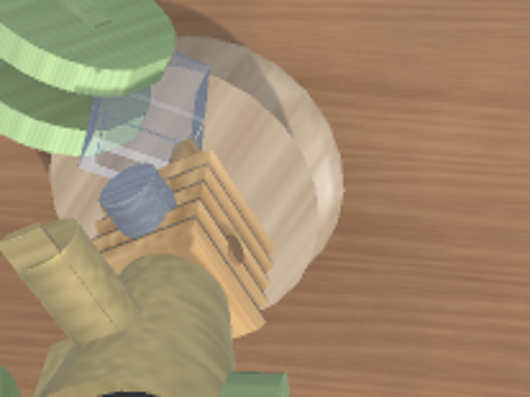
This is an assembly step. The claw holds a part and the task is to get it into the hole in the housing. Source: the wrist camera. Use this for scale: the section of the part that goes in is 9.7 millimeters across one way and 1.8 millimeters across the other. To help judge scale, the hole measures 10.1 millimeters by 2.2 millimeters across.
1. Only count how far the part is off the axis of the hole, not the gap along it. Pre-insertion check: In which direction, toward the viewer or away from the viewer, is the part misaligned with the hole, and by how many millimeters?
Toward the viewer, 8 mm
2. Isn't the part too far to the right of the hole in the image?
Yes
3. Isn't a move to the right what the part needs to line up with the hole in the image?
No
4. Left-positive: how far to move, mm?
7 mm
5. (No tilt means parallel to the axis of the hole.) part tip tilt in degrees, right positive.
4
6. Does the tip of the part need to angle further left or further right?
Further left
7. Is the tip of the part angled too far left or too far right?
Too far right
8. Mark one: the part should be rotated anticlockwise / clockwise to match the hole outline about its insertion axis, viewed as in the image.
anticlockwise
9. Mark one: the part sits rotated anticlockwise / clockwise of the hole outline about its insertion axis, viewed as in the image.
clockwise
